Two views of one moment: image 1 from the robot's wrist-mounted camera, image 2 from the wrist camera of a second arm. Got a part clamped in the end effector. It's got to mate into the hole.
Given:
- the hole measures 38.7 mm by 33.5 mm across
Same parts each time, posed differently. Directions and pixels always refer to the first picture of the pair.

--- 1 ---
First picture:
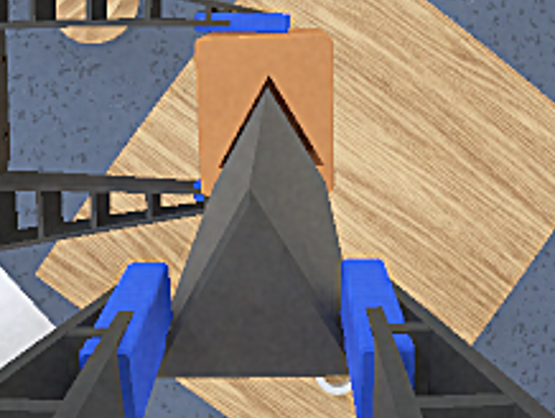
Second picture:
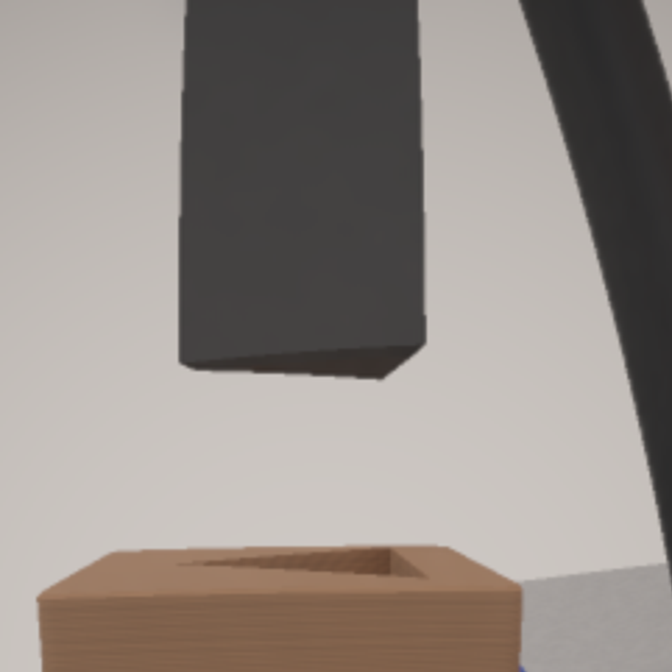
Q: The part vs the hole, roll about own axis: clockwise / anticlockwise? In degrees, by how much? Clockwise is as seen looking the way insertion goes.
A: 0.0°
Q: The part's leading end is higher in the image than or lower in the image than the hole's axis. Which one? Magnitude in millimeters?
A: 0.0 mm
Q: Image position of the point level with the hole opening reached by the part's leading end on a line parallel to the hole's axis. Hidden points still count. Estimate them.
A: [270, 136]
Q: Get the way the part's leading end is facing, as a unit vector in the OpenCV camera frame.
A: [0.01, -0.34, 0.94]

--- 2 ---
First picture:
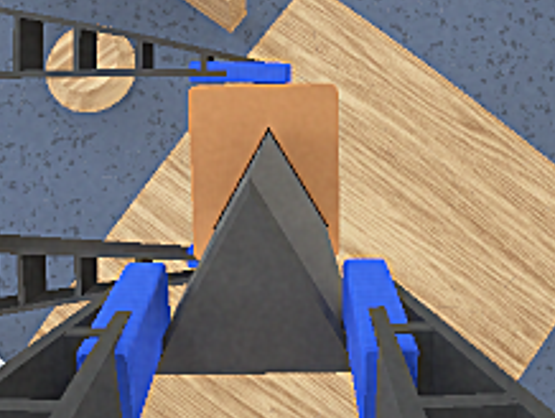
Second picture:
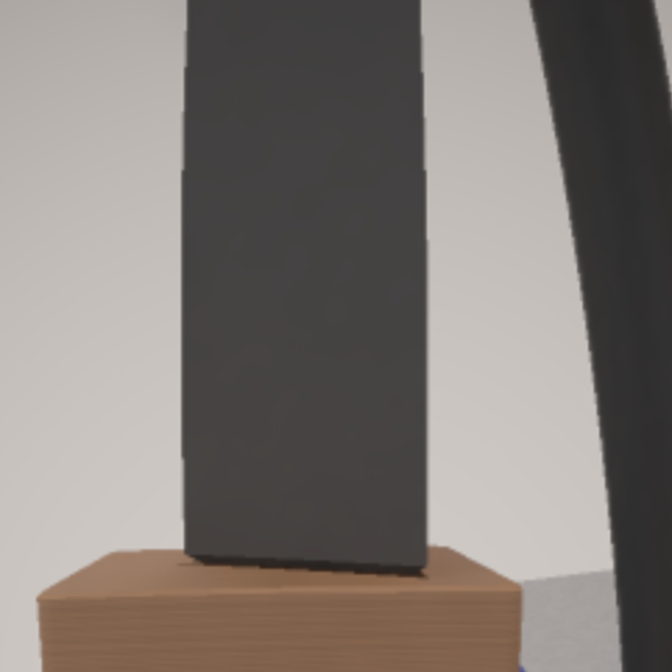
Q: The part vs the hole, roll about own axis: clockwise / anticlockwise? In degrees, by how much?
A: 0.0°
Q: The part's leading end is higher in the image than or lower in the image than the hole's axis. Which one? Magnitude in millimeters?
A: 0.3 mm lower
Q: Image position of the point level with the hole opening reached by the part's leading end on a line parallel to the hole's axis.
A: [270, 195]
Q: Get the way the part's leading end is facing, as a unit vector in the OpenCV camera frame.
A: [0.02, -0.23, 0.97]

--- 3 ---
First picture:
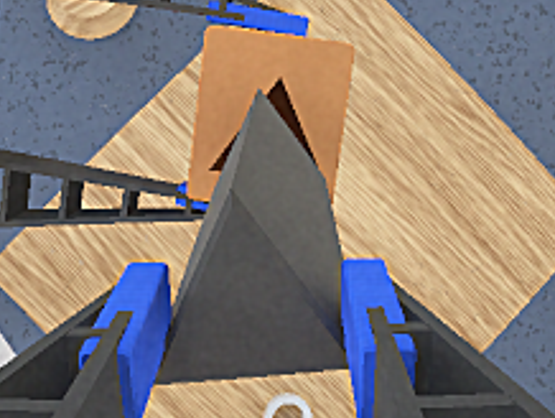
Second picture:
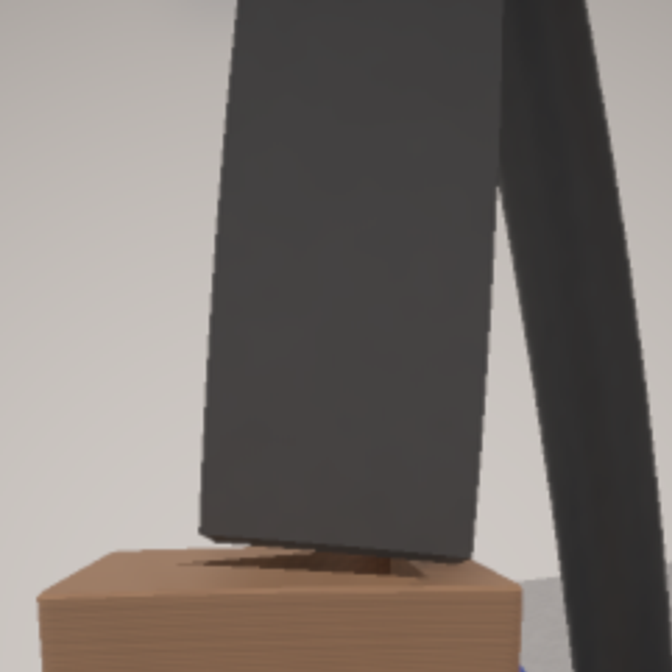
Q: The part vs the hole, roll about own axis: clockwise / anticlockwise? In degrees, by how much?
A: 13.4° anticlockwise
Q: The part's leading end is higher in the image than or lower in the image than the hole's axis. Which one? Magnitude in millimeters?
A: 2.1 mm lower
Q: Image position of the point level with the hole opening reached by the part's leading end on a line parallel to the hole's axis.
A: [266, 150]
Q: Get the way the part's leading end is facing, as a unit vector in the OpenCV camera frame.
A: [0.01, -0.34, 0.94]

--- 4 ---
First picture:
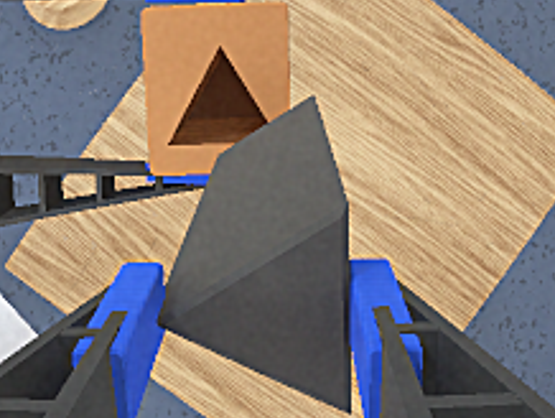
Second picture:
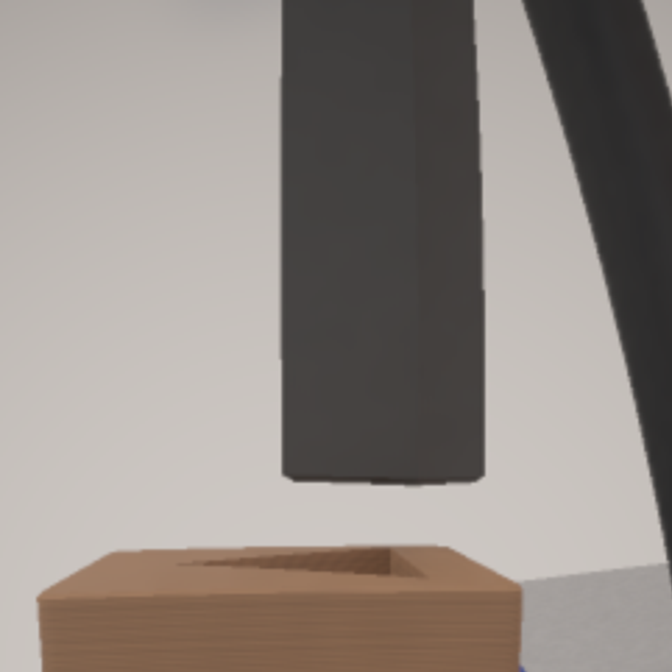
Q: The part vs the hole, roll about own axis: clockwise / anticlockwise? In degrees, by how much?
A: 28.5° clockwise
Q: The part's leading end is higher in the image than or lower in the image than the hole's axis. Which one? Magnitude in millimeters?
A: 11.5 mm lower
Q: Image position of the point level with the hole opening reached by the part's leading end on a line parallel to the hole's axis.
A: [283, 144]
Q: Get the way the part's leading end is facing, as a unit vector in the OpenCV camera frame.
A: [0.01, -0.34, 0.94]

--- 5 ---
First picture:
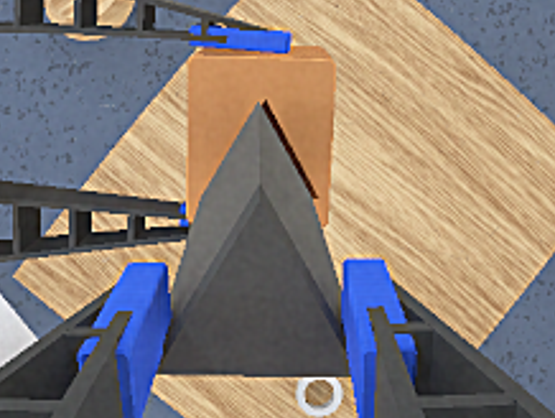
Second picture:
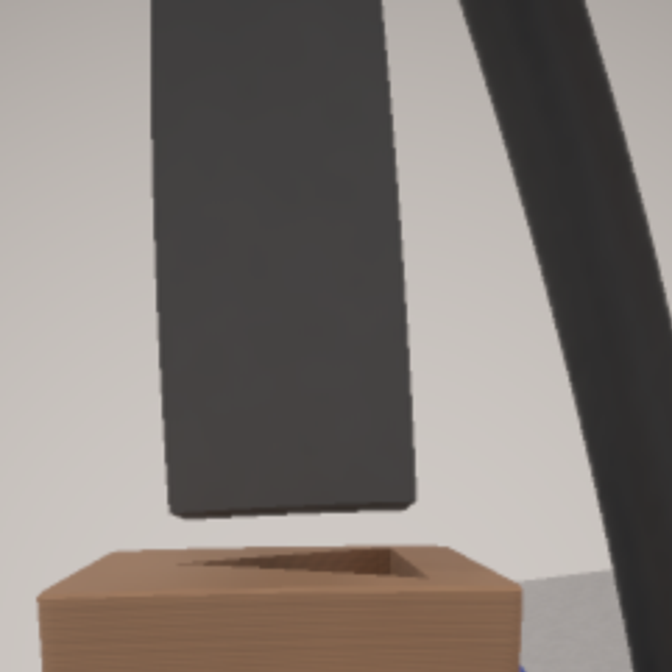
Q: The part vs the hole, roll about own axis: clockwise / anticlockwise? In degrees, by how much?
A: 0.7° anticlockwise
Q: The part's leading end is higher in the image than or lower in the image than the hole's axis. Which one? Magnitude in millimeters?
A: 1.6 mm higher
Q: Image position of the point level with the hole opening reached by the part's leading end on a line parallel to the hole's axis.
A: [257, 160]
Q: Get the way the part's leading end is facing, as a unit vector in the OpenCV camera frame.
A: [-0.02, -0.31, 0.95]

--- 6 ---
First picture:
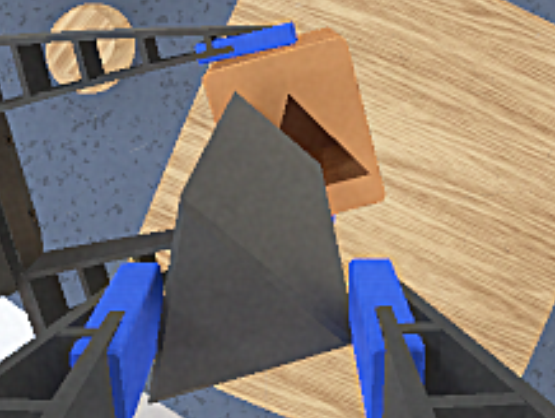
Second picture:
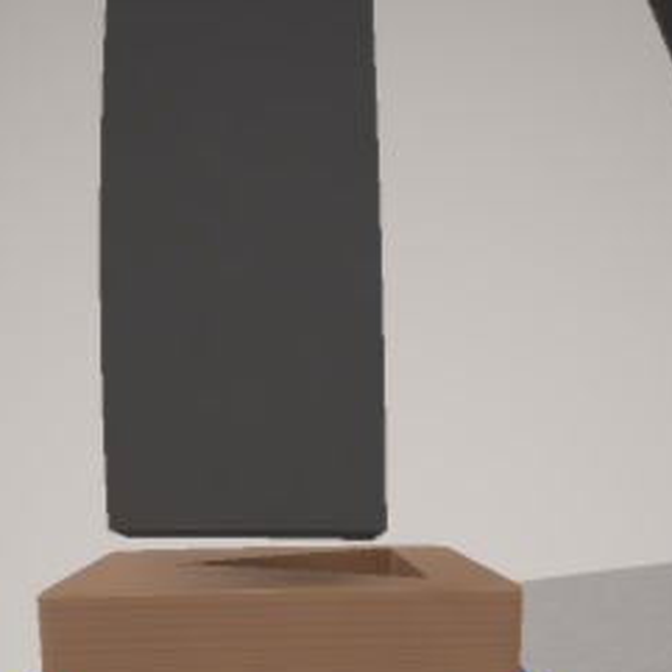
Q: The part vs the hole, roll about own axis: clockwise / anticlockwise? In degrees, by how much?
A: 3.2° anticlockwise
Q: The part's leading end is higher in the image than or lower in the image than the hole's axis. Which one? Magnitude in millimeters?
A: 3.3 mm higher
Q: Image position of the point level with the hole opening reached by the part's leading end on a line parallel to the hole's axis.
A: [257, 147]
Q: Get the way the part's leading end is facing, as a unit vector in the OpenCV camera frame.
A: [0.01, -0.34, 0.94]
